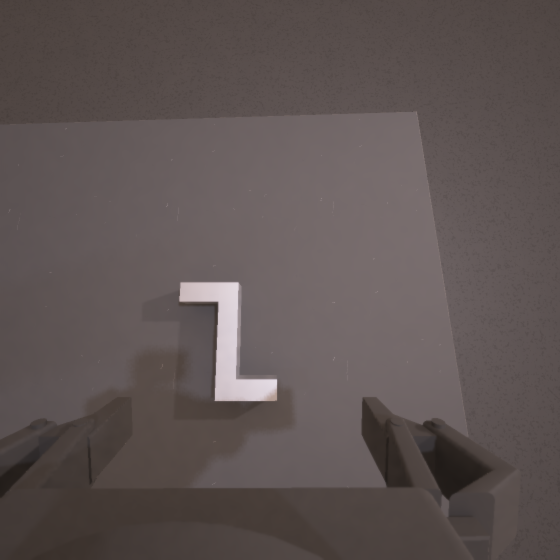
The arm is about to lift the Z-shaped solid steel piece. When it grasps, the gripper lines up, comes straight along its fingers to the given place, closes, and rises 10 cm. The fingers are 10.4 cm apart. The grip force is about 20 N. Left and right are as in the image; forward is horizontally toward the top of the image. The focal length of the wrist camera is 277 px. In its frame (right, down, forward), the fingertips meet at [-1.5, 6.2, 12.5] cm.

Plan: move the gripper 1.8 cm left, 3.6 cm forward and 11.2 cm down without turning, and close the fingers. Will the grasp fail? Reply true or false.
false

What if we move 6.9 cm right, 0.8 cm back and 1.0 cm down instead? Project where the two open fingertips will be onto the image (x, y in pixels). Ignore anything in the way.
[284, 427] and [497, 427]

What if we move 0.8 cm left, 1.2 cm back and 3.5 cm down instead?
[148, 420] and [330, 420]
